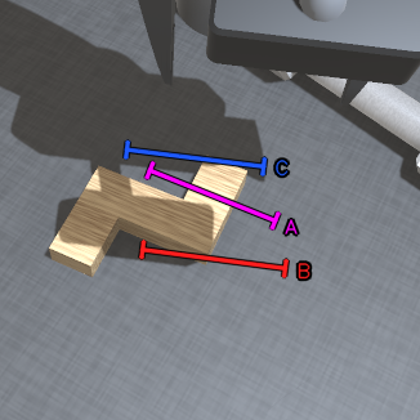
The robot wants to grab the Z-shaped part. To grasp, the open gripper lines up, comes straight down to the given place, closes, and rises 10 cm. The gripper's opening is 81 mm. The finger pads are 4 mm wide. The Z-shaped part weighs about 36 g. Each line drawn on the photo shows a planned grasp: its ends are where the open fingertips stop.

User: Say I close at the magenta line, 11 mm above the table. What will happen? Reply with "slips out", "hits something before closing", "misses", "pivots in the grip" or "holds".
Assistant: holds
